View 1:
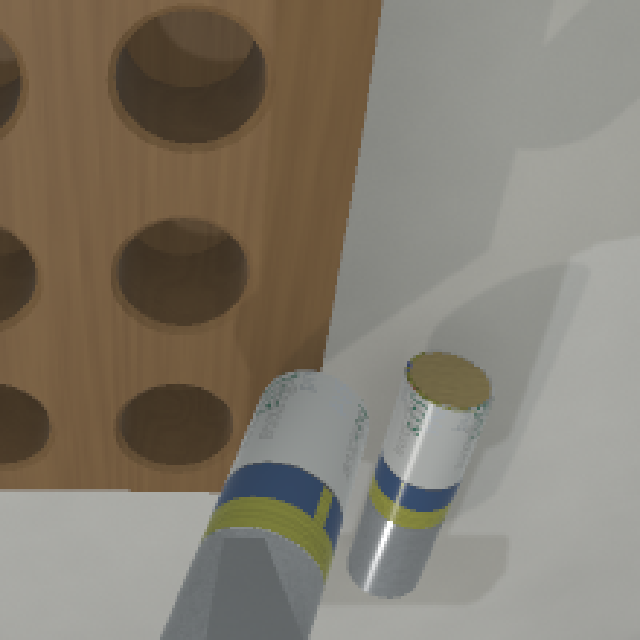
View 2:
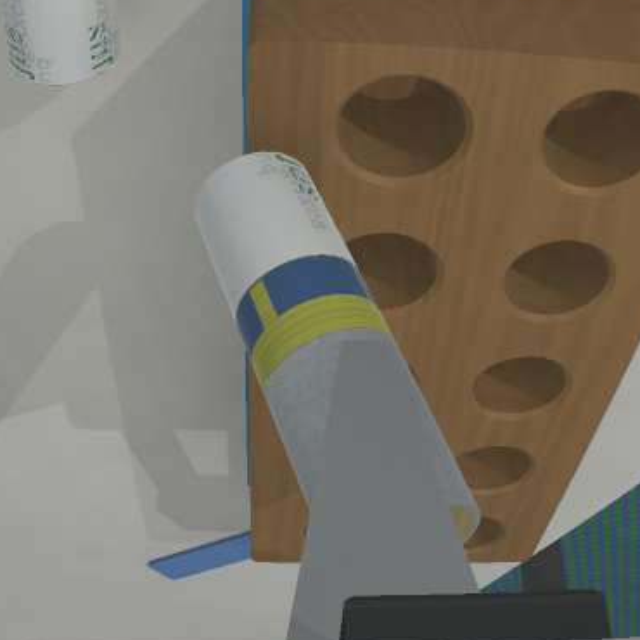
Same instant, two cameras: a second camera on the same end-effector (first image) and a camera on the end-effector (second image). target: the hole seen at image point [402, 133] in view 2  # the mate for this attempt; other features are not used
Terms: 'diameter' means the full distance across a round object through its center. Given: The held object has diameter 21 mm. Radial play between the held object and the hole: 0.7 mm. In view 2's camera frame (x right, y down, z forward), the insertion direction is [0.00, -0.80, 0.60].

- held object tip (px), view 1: (314, 414)
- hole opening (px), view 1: (176, 430)
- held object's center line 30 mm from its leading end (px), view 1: (275, 528)
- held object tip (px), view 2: (252, 197)
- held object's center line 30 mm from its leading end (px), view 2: (310, 324)
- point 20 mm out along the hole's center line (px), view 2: (412, 212)
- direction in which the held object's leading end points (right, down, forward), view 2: [-0.32, -0.77, 0.55]
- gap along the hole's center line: 5.8 mm
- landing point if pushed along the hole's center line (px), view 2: (253, 175)
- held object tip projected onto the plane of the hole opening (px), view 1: (311, 394)
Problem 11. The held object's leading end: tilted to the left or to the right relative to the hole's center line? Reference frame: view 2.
left
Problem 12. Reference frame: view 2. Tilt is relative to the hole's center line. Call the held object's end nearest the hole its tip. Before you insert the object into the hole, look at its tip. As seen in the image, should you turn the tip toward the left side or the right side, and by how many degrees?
The right side, 19 degrees
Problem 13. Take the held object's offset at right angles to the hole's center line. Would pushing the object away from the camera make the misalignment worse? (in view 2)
Yes
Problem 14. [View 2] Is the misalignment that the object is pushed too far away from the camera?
Yes
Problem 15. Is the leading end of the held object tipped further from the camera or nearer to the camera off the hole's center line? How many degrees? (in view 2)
nearer, 3°
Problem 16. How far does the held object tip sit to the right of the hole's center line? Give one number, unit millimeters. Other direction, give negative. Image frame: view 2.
-26.2
